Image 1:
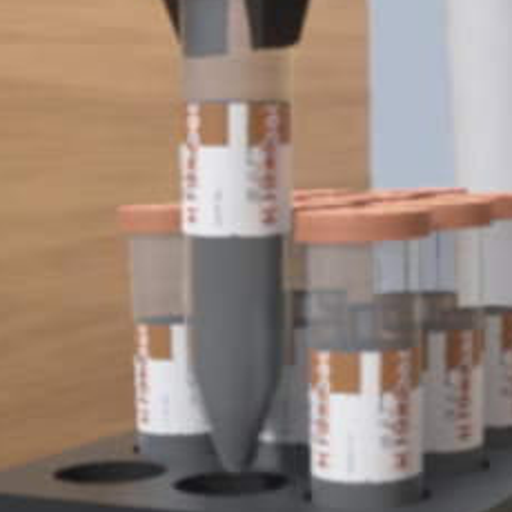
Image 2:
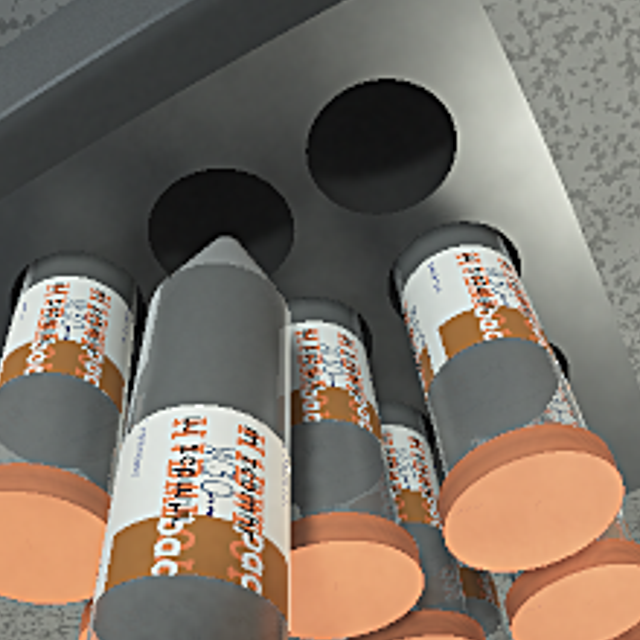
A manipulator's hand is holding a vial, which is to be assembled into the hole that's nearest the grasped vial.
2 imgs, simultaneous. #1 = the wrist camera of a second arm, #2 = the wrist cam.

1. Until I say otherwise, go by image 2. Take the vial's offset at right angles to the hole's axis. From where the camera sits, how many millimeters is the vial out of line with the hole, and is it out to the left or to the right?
0.8 mm, to the right

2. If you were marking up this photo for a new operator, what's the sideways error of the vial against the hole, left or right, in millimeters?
Right, 0.8 mm

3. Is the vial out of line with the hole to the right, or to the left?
right

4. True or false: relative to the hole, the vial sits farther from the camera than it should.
True

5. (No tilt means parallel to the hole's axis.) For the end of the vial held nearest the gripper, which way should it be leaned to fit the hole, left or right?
right

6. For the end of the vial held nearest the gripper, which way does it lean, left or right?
left

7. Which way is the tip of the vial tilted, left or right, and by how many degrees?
Right, 4 degrees
